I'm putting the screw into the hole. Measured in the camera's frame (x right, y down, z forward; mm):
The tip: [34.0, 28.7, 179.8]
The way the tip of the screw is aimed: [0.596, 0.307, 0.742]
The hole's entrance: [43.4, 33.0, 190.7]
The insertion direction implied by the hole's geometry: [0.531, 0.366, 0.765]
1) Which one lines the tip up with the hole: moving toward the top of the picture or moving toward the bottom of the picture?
up
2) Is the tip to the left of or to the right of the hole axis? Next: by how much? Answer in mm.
1.7 mm left
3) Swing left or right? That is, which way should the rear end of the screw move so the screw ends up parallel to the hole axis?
right
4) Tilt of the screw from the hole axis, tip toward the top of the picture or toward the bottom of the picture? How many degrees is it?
2 degrees up
